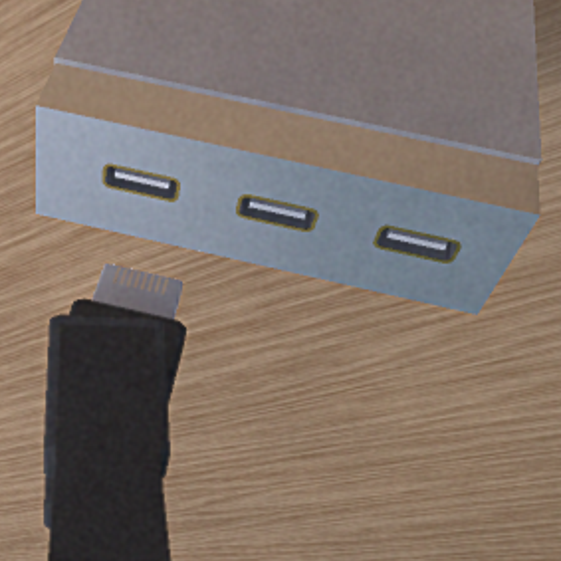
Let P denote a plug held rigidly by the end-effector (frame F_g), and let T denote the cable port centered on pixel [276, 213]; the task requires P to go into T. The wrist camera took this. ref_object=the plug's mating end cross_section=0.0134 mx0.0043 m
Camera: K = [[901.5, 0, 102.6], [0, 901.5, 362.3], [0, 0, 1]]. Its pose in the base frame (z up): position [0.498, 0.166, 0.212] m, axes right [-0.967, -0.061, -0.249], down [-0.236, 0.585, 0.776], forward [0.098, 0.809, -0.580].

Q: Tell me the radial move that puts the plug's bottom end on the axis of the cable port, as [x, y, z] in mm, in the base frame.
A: [-20.0, 8.1, 0.0]
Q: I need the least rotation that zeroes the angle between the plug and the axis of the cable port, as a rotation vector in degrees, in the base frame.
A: [0, 0, 0]
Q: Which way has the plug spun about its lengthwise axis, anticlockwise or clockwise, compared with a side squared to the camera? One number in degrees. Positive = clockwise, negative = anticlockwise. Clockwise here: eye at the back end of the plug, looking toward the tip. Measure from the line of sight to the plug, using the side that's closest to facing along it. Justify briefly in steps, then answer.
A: Across its tip, its midline runs from [103, 270] to [182, 288]
Square to the camera, that would run from [104, 267] to [181, 291]
So it's rolled about 7° anticlockwise
Answer: -7
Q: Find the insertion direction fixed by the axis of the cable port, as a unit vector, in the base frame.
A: [0.00, 0.00, -1.00]
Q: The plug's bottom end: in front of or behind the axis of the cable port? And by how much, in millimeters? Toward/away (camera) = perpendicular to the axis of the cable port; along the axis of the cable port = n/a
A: In front, 7.8 mm
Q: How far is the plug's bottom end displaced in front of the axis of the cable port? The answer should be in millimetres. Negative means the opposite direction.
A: 7.8
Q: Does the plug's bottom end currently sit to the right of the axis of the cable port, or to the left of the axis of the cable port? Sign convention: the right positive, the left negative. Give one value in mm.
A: -20.1
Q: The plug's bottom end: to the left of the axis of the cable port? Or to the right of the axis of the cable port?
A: Left
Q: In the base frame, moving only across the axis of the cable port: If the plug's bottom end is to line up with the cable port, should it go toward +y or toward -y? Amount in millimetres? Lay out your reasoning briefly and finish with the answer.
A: Move to the right ≈ 20.1 mm, along [-1.00, 0.01, 0.00]
Move away from the viewer ≈ 7.8 mm, along [0.01, 1.00, 0.00]
y: 20.1 × 0.01 + 7.8 × 1.0 = 8.0 mm
Answer: +y, 8.0 mm
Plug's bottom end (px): [142, 279]
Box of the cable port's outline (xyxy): [238, 195, 316, 230]
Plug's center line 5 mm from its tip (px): [135, 301]
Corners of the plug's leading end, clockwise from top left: [104, 261], [183, 279], [180, 296], [103, 279]
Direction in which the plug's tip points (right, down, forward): [0.25, -0.78, 0.58]
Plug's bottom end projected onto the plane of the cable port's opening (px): [180, 158]
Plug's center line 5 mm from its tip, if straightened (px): [135, 301]
